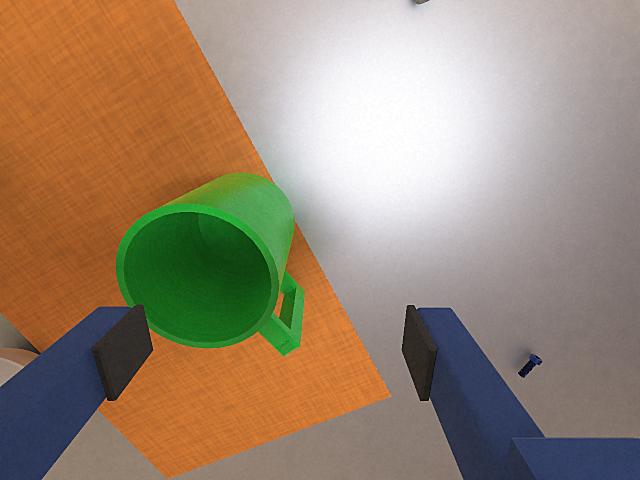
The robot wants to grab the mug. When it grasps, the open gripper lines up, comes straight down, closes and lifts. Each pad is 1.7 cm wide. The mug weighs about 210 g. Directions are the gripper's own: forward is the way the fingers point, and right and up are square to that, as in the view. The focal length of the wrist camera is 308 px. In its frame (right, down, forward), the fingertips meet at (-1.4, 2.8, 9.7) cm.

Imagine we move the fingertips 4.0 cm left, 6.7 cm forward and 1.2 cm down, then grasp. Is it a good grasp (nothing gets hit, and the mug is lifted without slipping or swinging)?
Yes.

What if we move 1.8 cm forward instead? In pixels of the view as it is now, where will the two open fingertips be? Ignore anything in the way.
(174, 297) and (391, 298)

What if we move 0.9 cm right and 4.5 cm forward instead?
(222, 266) and (398, 266)

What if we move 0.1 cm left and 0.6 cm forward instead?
(156, 315) and (395, 316)
